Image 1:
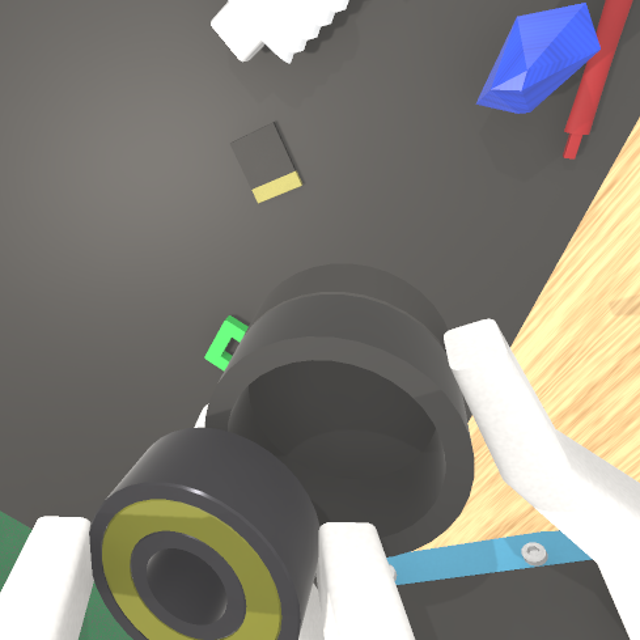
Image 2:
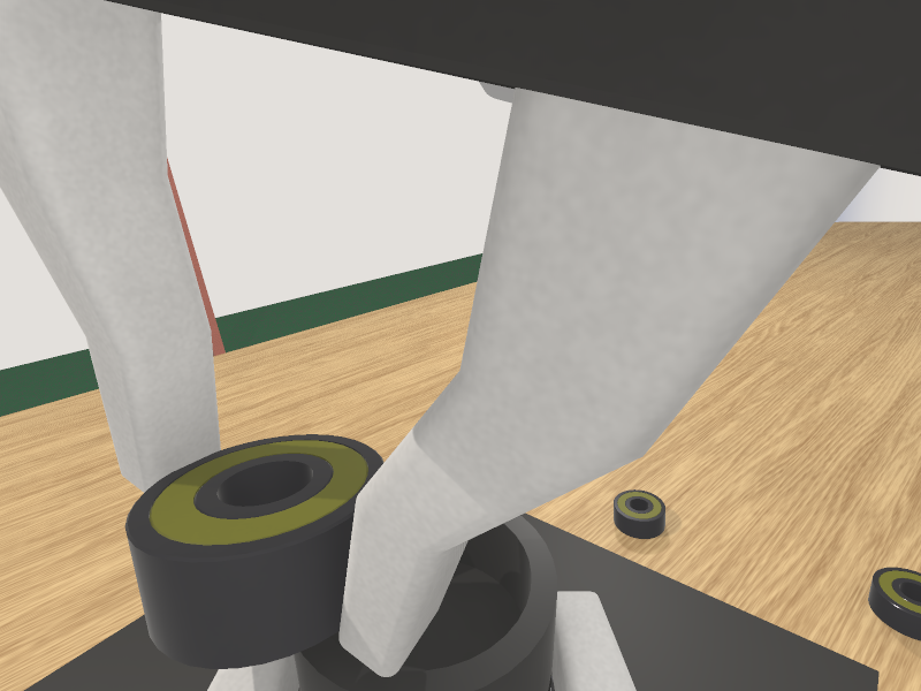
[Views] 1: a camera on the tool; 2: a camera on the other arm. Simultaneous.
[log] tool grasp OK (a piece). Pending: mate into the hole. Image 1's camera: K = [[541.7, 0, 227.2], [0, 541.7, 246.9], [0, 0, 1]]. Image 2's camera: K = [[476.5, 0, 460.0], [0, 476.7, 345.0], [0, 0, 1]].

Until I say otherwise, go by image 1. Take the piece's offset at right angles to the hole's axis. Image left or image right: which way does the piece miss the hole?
Image left
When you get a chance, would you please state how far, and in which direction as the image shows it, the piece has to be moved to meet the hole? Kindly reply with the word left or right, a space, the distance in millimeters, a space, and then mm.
right 13.5 mm
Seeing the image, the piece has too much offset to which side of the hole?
The left
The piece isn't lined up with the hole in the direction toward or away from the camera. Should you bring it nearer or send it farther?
Nearer
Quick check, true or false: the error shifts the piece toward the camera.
False
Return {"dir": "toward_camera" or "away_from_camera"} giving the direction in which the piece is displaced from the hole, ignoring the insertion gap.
{"dir": "away_from_camera"}
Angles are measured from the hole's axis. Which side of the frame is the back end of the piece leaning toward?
Left
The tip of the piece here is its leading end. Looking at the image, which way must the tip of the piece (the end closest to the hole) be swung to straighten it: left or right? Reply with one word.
left
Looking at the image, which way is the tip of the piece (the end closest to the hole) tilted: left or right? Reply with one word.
right
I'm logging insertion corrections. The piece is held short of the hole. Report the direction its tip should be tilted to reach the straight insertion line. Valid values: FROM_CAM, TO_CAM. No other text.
TO_CAM
